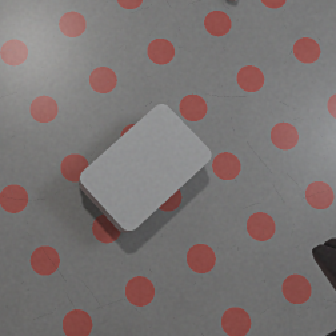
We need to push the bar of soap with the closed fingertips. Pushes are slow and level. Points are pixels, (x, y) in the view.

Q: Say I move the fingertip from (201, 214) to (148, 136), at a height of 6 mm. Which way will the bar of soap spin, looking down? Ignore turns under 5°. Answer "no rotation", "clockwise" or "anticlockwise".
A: anticlockwise
